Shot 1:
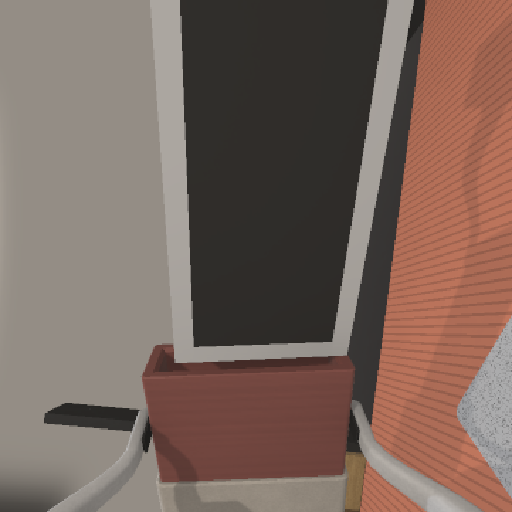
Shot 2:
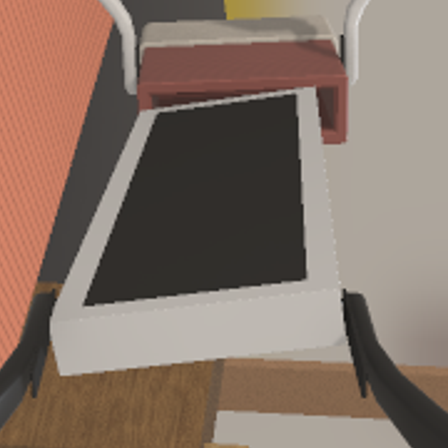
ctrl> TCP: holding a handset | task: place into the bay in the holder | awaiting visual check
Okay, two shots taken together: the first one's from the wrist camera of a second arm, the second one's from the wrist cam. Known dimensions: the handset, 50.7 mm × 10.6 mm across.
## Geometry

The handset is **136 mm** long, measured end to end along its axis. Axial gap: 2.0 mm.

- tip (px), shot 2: x=229, y=116
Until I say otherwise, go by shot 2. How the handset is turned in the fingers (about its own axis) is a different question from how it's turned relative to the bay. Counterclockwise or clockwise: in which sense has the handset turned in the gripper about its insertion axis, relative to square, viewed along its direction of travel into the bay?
Counterclockwise
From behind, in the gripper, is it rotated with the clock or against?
against
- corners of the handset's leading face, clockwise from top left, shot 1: x=175, y=344, x=335, y=338, x=347, y=355, x=175, y=363
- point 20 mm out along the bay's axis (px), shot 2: x=246, y=137
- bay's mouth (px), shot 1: x=247, y=355
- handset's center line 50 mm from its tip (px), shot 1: x=271, y=169
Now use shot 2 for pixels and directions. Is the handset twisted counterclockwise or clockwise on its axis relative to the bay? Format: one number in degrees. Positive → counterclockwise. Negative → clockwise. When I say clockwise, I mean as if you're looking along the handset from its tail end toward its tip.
7
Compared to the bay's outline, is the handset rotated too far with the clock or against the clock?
against
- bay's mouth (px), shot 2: x=243, y=114
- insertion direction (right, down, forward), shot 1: [0.03, 0.89, 0.45]
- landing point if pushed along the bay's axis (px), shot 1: x=260, y=355
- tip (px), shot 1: x=260, y=349
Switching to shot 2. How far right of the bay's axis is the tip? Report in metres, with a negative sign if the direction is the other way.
-0.004
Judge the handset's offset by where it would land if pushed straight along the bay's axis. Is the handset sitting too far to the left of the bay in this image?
Yes
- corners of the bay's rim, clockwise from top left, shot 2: x=151, y=97, x=334, y=89, x=334, y=131, x=154, y=138
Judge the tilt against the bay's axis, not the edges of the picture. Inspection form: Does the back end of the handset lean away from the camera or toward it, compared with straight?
The back end leans 3° toward the camera.
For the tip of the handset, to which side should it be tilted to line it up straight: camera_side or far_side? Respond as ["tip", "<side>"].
["tip", "camera_side"]
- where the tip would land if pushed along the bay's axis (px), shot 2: x=229, y=114
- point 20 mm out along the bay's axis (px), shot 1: x=245, y=293
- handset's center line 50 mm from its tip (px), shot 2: x=221, y=172
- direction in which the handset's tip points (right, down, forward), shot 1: [-0.04, 0.87, 0.49]
